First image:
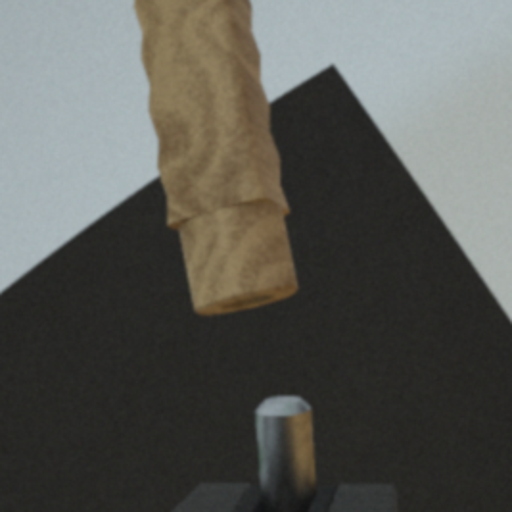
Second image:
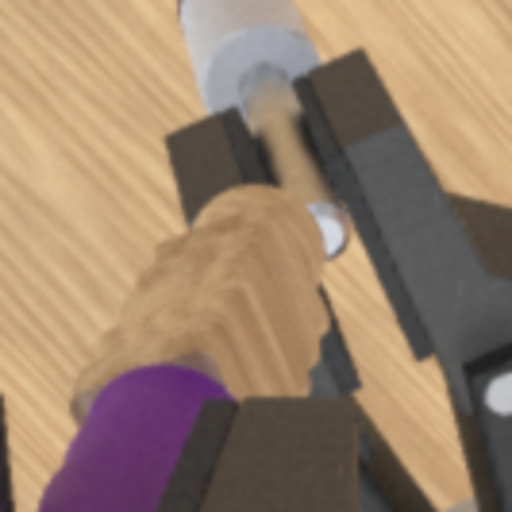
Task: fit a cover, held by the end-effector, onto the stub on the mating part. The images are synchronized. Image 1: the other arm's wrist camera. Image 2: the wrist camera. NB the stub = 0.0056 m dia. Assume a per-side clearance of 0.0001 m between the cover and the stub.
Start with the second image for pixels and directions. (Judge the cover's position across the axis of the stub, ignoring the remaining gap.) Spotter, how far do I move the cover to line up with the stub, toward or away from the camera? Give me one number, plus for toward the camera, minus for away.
-5 mm
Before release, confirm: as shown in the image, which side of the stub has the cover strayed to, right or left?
Left
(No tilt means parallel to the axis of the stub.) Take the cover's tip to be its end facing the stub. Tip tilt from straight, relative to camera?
8.6° away from the camera.
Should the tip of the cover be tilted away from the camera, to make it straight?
No
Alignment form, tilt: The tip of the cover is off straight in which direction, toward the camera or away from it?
The tip is off straight by 8.6° away from the camera.
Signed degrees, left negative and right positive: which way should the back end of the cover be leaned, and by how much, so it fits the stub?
+13.2°
